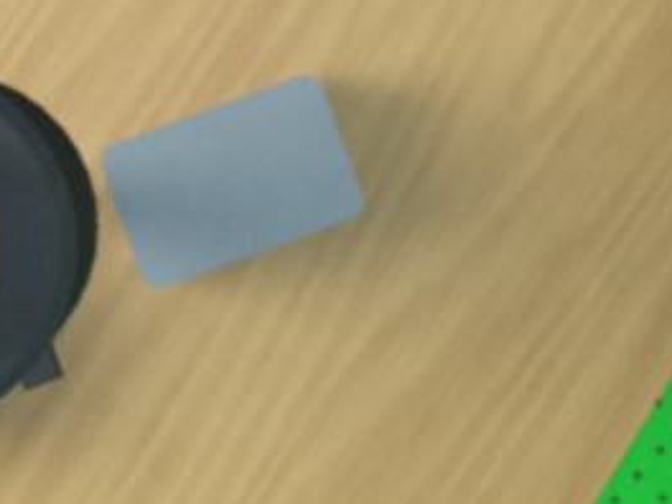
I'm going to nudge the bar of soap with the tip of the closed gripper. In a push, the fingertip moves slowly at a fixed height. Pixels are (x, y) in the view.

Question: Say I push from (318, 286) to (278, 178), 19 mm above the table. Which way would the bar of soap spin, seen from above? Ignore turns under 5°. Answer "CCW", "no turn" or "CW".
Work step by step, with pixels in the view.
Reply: In the view, it goes mostly up.
The center of mass is at (230, 179).
The push's line passes right of the center of mass.
Pushing up, right of the center of mass, turns it counterclockwise.
Answer: CCW
